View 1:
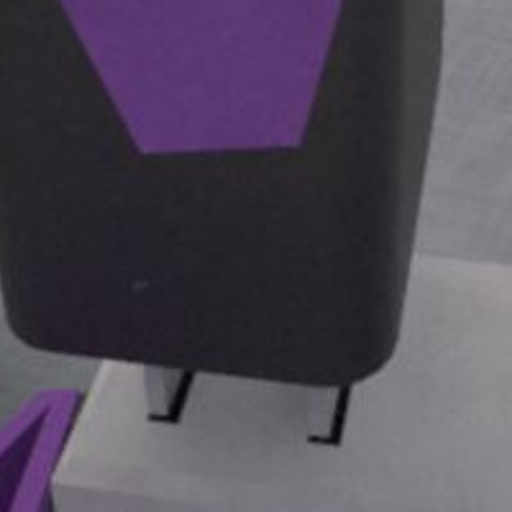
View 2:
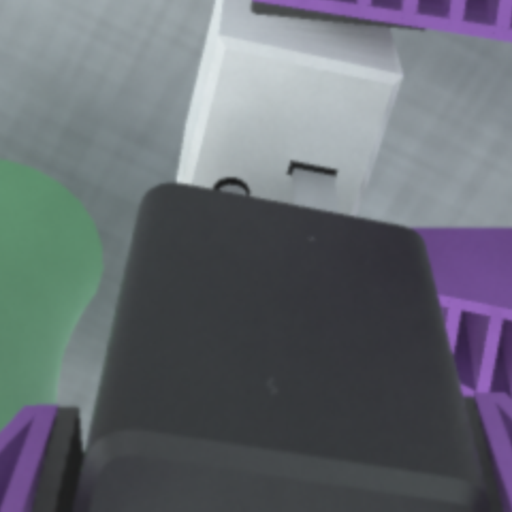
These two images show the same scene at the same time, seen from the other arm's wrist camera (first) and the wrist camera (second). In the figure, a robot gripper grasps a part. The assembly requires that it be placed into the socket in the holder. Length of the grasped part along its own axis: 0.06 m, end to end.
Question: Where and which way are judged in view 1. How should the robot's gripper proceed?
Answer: It's lined up and straight, so push it straight in.
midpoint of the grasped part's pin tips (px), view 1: (262, 343)
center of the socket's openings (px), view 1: (267, 343)
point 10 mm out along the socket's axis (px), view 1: (263, 252)
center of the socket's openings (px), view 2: (268, 200)
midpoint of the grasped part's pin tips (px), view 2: (269, 204)
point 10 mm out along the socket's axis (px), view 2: (268, 241)
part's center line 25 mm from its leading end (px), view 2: (270, 316)
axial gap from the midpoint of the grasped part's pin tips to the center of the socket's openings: 0.2 mm
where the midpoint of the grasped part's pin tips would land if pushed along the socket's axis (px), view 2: (269, 203)
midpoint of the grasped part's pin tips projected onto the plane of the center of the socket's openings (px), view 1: (262, 344)
